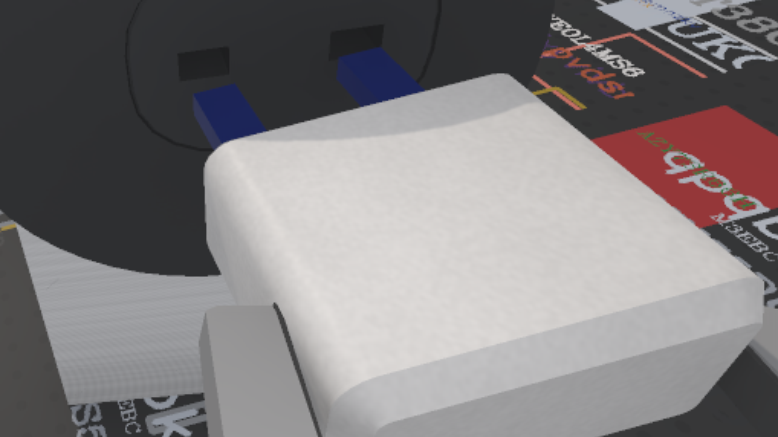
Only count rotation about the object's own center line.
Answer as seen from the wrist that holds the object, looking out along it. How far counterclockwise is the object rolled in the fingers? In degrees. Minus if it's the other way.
10
